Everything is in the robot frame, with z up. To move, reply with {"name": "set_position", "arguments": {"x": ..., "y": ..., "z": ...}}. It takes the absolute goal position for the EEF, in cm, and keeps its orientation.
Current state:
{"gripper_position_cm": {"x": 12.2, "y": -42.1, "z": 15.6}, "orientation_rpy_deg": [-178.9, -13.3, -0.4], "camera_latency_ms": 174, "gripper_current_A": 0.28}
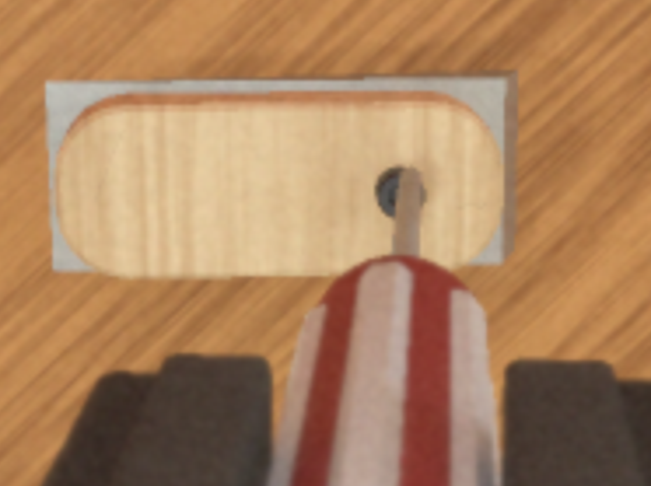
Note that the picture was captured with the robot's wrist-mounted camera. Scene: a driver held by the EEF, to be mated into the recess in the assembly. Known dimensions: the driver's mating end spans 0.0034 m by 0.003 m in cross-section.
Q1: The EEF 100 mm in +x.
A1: {"name": "set_position", "arguments": {"x": 22.2, "y": -42.1, "z": 15.6}}
